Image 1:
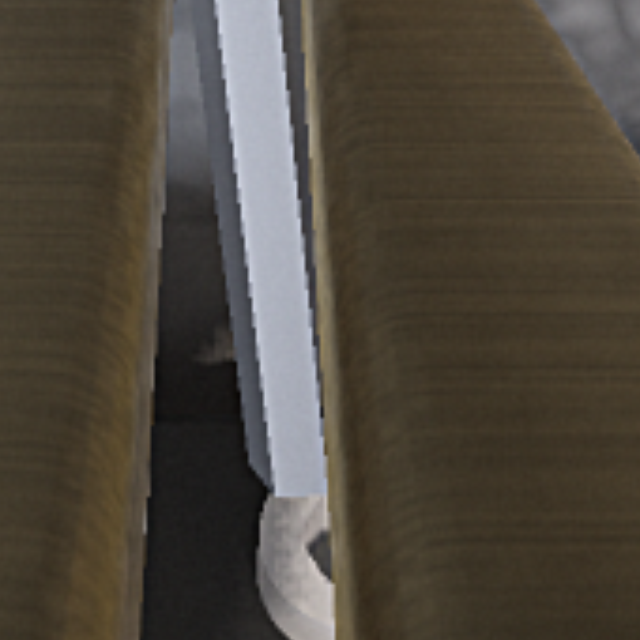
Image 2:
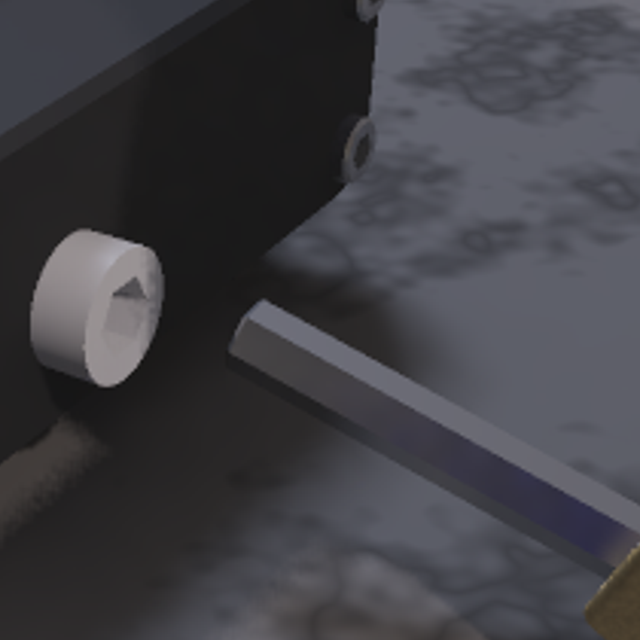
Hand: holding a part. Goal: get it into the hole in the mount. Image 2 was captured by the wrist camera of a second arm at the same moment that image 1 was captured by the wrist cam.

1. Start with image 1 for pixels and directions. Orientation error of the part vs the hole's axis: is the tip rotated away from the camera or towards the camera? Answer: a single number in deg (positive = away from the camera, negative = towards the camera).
-16

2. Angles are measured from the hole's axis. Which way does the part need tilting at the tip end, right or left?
Left

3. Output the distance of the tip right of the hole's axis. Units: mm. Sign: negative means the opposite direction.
-3.1

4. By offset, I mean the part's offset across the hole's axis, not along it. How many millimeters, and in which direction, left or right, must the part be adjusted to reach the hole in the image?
3.1 mm, right

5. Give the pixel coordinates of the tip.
[302, 465]

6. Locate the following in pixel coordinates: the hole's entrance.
[353, 535]

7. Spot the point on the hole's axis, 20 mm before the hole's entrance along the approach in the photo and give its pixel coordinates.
[368, 367]

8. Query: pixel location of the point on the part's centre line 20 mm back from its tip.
[270, 183]

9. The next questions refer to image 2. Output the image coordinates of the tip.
[241, 332]

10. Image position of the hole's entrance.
[124, 317]

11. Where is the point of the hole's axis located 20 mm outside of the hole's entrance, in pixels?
[359, 391]

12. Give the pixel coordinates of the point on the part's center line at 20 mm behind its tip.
[477, 462]

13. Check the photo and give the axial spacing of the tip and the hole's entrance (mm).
8.4

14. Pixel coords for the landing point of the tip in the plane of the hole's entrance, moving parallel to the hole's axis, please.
[147, 302]

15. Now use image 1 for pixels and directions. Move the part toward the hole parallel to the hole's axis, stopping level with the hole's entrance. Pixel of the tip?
[299, 531]

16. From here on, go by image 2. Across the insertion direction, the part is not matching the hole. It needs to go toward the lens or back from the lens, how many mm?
Toward the lens, 2.7 mm.

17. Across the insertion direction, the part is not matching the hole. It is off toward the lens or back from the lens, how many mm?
Back from the lens, 2.7 mm.
